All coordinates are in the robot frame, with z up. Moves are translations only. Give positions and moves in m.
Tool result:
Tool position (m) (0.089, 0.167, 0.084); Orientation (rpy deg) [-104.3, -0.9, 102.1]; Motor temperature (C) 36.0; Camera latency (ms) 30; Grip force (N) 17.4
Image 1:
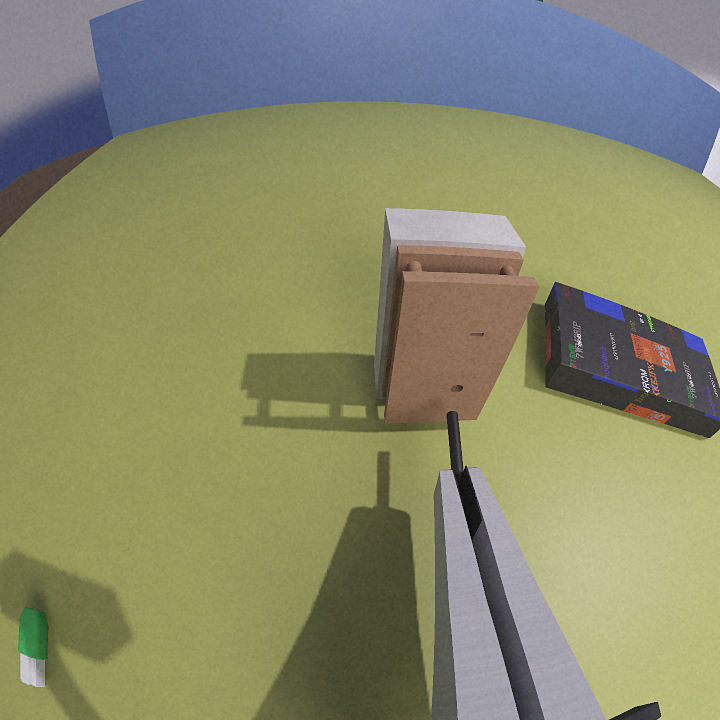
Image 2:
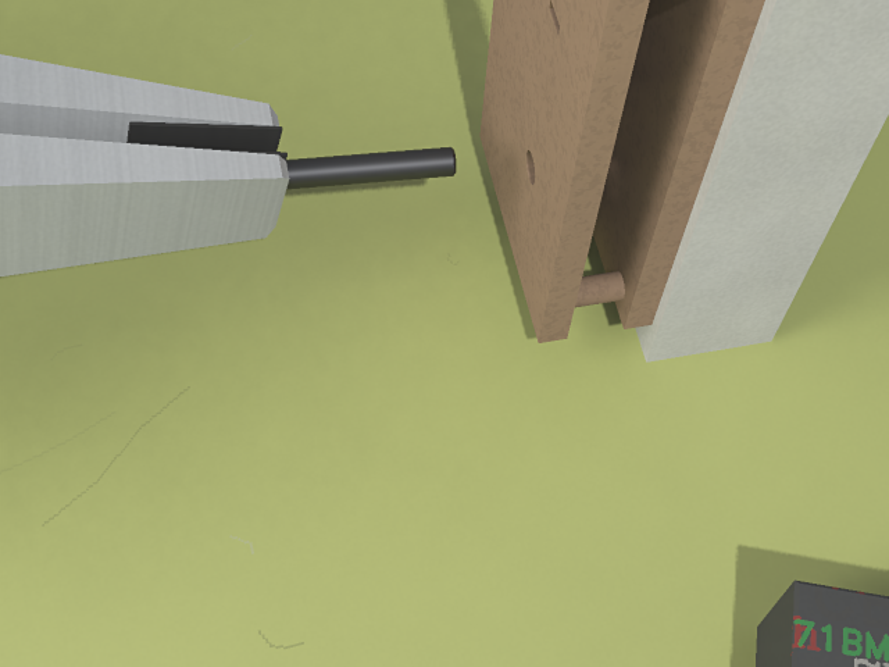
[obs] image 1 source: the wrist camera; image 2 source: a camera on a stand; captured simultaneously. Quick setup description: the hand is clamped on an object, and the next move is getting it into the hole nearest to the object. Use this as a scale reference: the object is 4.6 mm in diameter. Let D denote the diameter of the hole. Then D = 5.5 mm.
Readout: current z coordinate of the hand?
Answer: 0.084
